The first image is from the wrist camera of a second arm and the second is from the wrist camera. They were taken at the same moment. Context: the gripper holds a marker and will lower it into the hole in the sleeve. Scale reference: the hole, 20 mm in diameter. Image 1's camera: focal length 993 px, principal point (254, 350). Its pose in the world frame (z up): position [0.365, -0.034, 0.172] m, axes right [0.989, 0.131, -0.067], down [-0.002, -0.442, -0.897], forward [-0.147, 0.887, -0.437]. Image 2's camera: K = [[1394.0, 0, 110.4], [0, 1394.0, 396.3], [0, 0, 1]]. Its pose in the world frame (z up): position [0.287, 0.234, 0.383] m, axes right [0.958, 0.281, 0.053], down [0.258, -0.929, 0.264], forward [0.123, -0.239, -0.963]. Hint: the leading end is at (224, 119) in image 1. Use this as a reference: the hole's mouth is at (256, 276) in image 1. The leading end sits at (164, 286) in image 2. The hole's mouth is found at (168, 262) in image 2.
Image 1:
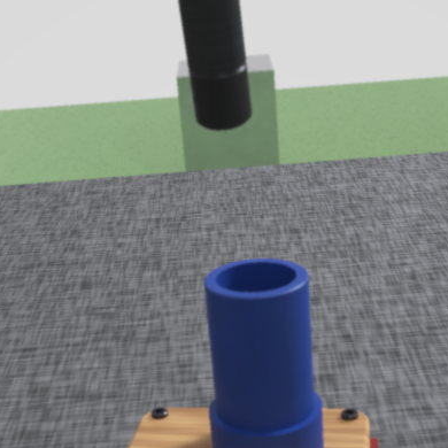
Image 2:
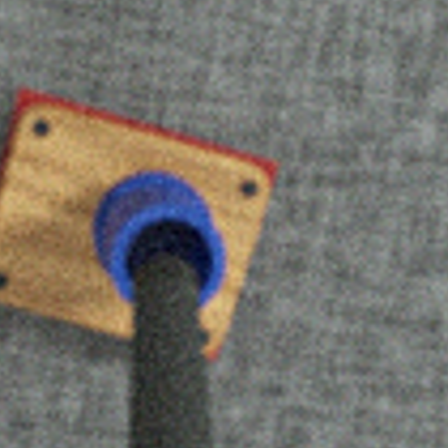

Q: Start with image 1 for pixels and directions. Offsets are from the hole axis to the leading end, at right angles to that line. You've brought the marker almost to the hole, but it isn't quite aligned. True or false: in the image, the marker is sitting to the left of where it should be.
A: True

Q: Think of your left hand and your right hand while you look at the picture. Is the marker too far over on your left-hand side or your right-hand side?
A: It's too far over on the left-hand side.

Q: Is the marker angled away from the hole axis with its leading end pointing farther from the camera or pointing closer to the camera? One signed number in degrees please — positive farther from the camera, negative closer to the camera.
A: 12

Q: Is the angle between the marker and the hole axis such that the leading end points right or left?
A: Right

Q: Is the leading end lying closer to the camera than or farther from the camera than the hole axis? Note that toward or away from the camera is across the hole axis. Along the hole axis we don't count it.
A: Farther

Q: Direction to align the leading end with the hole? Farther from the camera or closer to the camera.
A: Closer

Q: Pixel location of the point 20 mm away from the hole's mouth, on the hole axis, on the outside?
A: (250, 198)

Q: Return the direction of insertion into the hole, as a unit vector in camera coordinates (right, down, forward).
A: [0.07, 0.90, 0.44]

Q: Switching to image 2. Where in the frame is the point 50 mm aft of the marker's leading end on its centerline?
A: (169, 403)

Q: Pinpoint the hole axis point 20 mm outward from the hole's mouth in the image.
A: (177, 279)

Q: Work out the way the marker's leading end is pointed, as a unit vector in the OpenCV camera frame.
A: [0.02, -0.45, 0.89]

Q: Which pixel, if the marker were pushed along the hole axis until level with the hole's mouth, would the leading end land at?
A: (148, 253)

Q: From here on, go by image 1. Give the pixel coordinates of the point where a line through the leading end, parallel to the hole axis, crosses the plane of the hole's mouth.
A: (237, 275)

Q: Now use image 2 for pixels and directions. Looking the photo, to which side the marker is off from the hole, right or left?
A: Left

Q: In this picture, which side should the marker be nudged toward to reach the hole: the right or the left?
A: It should be nudged toward the right.

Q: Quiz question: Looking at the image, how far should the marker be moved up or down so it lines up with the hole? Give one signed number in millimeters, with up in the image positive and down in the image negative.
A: -2.1 mm

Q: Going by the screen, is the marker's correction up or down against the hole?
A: The correction is down on the screen.
